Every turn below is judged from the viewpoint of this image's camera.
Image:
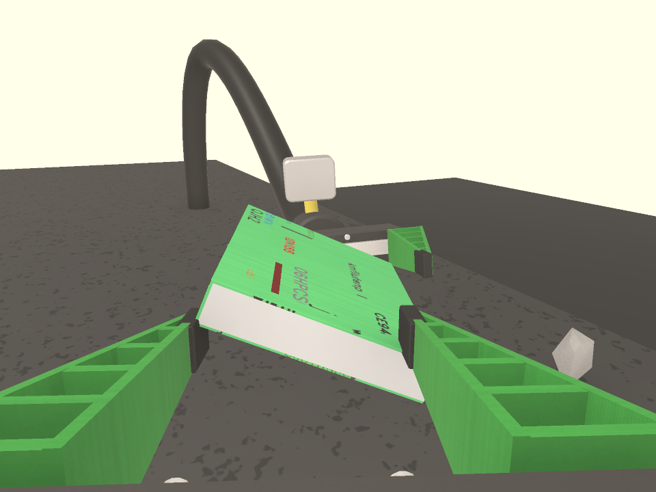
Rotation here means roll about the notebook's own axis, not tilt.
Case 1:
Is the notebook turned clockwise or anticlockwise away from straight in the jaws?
clockwise
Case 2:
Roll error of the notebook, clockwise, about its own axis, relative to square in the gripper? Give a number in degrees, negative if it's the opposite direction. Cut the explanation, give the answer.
+24
